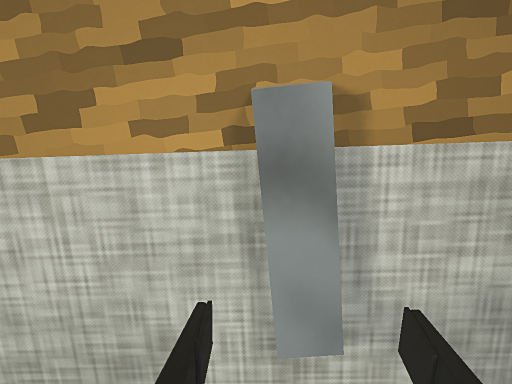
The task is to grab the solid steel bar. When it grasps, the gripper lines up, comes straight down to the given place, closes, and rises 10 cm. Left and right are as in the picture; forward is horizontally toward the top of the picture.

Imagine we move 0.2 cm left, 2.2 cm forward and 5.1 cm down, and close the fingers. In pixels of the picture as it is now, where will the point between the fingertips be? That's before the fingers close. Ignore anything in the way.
(292, 214)

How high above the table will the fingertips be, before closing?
1.1 cm

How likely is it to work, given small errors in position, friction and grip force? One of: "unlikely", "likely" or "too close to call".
likely
